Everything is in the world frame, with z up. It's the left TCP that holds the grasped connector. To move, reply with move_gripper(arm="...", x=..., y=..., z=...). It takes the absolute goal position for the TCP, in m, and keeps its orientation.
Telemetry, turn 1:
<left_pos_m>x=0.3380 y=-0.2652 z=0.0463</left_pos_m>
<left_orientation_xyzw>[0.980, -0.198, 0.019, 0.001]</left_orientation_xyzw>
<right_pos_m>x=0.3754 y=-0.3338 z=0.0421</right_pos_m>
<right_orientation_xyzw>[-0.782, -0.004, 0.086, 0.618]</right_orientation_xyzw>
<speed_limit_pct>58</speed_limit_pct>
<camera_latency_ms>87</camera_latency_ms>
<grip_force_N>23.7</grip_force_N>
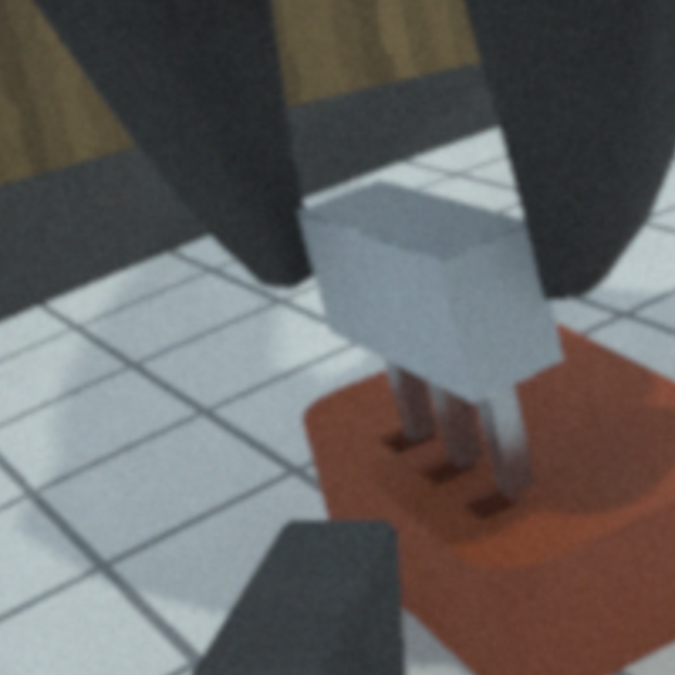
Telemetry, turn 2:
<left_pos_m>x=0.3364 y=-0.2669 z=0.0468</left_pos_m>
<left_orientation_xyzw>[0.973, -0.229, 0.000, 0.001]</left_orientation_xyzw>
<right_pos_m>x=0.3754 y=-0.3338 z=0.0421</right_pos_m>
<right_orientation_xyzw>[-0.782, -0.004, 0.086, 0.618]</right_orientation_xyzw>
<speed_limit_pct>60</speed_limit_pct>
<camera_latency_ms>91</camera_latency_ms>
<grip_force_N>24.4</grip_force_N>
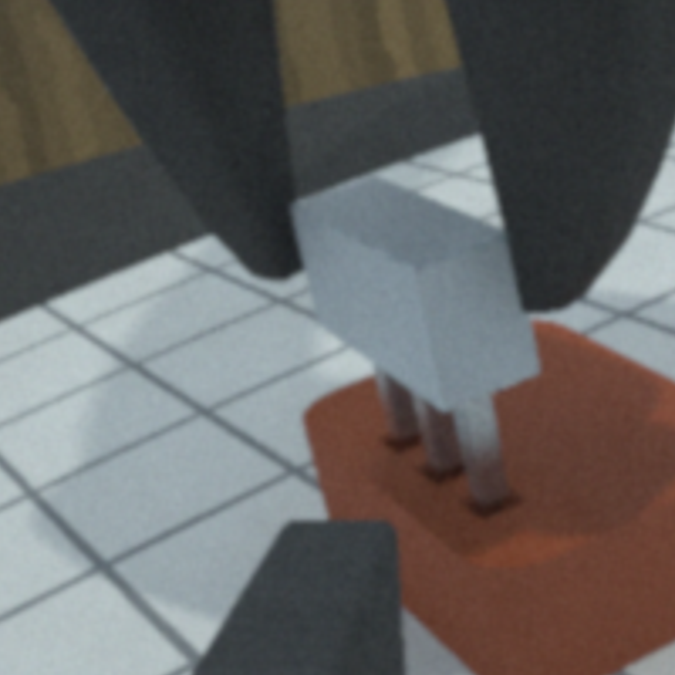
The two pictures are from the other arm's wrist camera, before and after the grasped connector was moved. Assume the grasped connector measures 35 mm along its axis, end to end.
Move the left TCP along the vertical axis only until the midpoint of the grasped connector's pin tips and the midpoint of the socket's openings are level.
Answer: move_gripper(arm="left", x=0.3364, y=-0.2669, z=0.0457)
